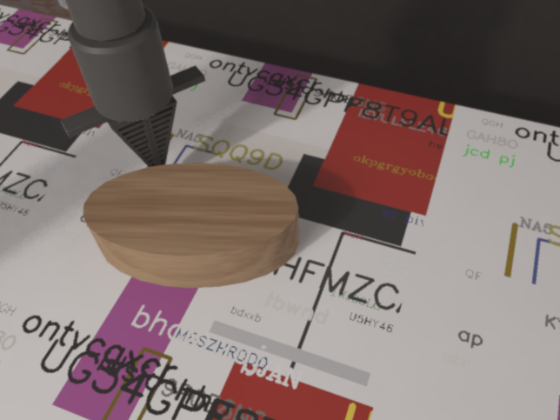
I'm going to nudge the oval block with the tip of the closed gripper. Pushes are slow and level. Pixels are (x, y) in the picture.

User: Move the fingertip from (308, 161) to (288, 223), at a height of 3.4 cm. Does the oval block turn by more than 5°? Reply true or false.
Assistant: true
